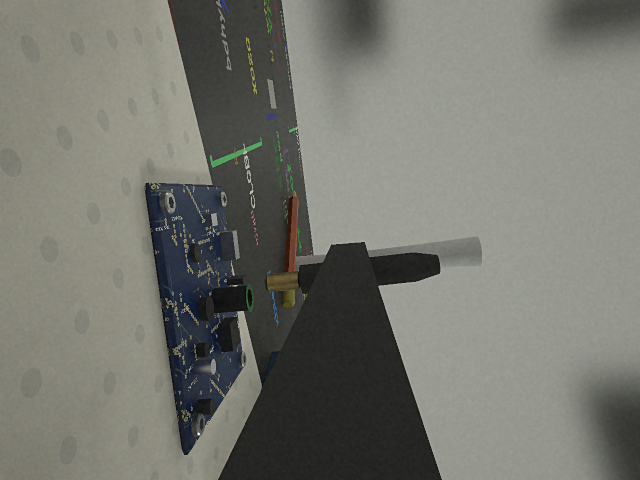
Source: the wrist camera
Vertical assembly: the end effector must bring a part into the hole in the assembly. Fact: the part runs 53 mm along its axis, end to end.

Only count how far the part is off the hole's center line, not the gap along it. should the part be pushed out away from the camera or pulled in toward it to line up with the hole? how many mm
pushed out away from the camera, 13.1 mm
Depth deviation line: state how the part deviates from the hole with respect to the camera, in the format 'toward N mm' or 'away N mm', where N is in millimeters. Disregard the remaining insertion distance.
toward 13.1 mm
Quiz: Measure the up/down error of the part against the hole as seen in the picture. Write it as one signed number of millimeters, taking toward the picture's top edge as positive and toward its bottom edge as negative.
+4.1 mm
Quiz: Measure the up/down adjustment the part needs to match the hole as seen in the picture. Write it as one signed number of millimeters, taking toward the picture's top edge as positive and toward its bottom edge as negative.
-4.1 mm
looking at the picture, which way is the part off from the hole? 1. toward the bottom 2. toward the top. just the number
2
